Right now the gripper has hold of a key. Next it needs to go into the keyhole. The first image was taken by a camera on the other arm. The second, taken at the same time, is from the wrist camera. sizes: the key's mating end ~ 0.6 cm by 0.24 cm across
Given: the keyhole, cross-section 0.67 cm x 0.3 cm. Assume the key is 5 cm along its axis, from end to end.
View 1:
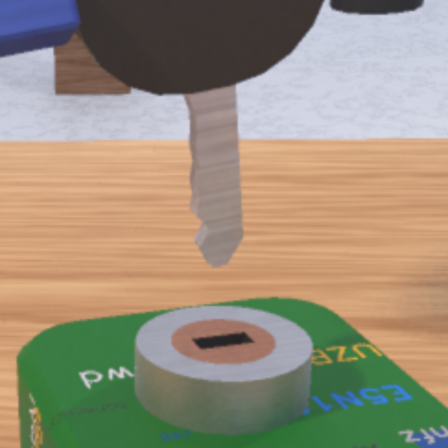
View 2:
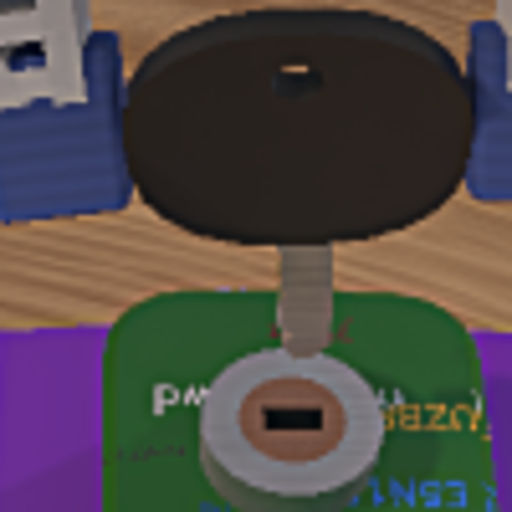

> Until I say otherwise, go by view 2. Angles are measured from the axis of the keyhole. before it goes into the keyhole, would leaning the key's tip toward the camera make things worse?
no

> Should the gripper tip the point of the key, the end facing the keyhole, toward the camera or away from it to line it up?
Toward the camera

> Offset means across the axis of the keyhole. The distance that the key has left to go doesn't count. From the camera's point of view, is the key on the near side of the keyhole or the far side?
The far side.

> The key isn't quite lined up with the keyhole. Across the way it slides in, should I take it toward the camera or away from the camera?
toward
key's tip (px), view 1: (216, 262)
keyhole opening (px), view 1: (222, 341)
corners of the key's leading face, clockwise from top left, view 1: (205, 259), (219, 256), (227, 264), (212, 267)
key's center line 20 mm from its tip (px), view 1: (206, 99)
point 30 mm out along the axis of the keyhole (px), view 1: (231, 89)
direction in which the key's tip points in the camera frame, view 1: [0.15, 0.88, 0.44]
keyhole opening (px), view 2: (292, 418)
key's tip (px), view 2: (301, 350)
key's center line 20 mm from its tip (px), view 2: (299, 241)
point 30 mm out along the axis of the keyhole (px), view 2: (322, 251)
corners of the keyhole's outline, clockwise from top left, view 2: (262, 408), (322, 408), (323, 430), (263, 429)
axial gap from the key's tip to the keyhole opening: 9 mm
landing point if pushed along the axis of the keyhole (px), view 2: (294, 393)
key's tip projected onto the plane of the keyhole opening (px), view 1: (214, 328)

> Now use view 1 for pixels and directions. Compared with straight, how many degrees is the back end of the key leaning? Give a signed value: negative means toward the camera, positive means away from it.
-5°
